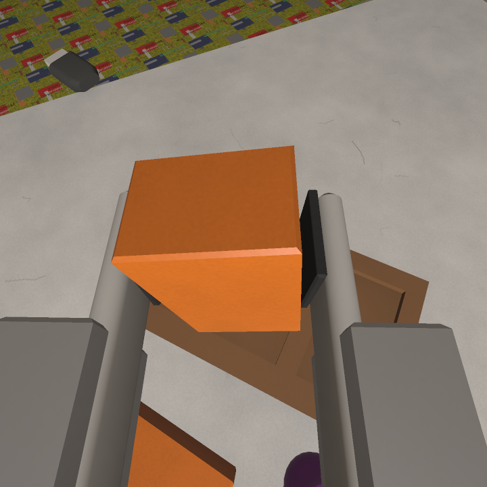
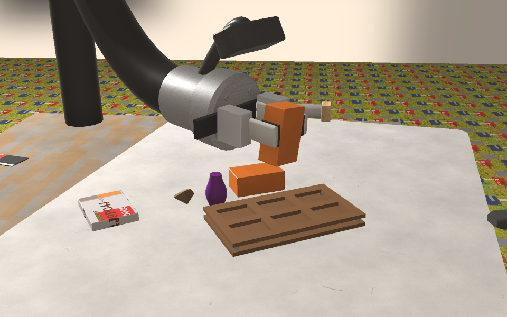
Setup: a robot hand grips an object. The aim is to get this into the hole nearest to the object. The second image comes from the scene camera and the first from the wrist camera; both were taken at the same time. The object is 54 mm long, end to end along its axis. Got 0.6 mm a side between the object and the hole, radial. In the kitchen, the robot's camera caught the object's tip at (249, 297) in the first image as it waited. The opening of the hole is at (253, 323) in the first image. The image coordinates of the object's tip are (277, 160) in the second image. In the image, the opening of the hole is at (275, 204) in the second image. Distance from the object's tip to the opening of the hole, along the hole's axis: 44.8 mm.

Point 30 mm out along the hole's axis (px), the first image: (253, 308)
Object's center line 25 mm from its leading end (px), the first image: (235, 266)
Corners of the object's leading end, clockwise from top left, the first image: (207, 269), (293, 265), (297, 328), (202, 330)
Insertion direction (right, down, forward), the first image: [0.02, 0.41, 0.91]
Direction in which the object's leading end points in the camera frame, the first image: [0.15, 0.46, 0.87]
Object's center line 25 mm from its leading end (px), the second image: (281, 135)
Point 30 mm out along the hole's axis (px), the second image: (276, 175)
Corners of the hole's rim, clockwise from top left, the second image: (255, 202), (285, 196), (296, 205), (265, 212)
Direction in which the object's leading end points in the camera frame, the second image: [-0.12, 0.95, 0.30]
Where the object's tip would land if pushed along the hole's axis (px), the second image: (277, 203)
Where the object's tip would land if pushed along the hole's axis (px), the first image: (249, 322)
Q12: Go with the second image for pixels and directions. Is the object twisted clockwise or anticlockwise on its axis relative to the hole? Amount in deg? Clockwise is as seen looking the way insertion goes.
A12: 25 degrees anticlockwise
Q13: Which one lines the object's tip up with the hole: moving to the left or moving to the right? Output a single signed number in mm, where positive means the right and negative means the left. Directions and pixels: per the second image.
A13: -1.2
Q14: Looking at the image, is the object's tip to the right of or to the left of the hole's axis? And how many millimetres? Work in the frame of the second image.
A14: 1.2 mm right
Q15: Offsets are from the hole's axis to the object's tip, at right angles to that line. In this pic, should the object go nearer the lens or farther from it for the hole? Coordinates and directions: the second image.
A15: Nearer
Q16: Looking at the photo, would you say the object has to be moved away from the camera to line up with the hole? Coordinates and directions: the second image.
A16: No
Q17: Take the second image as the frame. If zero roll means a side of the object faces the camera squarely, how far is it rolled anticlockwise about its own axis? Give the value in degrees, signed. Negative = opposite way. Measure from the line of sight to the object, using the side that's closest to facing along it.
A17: -36
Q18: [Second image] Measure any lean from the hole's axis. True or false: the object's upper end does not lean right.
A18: false
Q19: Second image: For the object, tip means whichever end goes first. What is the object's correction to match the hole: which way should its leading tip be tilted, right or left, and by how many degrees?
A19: Right, 7 degrees
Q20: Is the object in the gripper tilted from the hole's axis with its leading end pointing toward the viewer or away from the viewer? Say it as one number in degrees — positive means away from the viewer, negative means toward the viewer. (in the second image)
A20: -4
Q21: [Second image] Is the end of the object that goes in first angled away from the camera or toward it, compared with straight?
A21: toward
